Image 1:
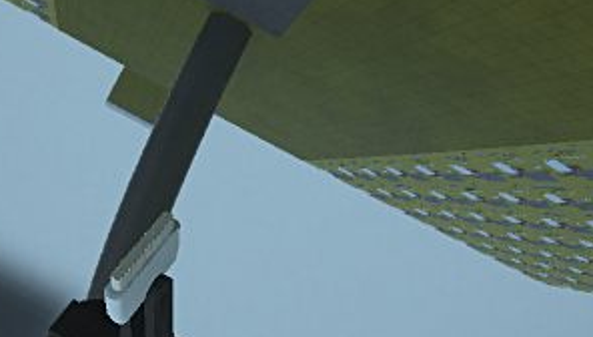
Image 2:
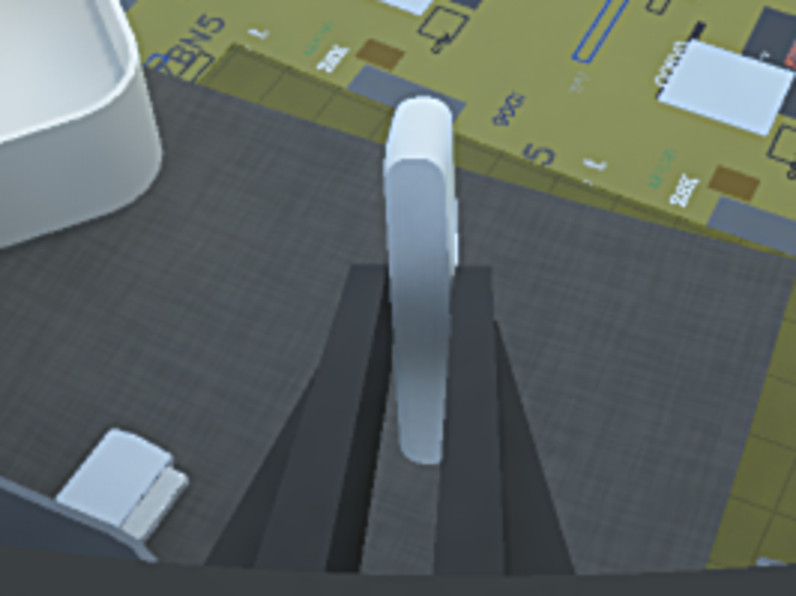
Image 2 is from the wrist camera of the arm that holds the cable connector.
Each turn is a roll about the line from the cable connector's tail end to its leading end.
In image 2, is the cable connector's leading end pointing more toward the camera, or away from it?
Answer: away
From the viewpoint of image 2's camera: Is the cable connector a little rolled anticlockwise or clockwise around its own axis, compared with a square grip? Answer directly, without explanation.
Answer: anticlockwise
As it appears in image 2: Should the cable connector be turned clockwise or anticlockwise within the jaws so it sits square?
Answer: clockwise
